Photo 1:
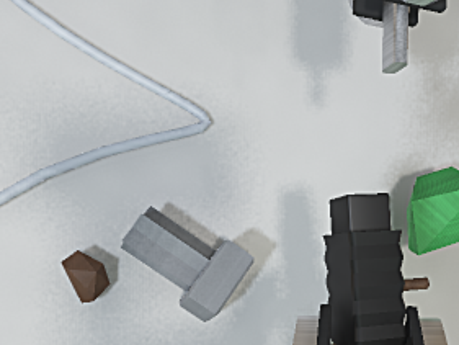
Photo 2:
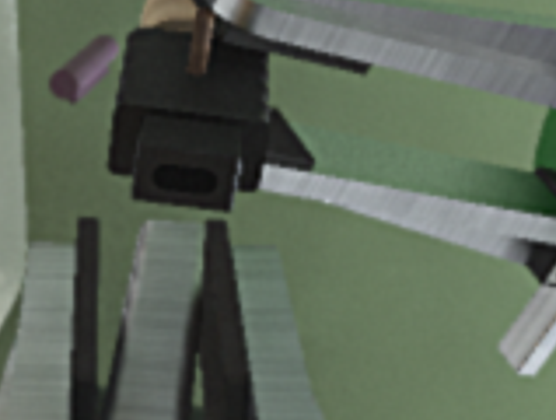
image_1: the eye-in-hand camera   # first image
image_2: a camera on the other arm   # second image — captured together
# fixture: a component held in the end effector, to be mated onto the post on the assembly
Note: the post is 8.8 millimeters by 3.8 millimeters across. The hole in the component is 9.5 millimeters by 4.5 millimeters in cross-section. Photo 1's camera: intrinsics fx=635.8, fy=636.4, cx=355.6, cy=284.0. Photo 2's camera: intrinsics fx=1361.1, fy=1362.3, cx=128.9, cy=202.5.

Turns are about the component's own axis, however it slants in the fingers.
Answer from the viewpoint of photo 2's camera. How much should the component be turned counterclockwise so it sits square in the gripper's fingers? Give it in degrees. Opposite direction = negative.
-17
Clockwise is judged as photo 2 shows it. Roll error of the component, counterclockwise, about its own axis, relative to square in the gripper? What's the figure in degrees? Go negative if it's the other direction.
+17
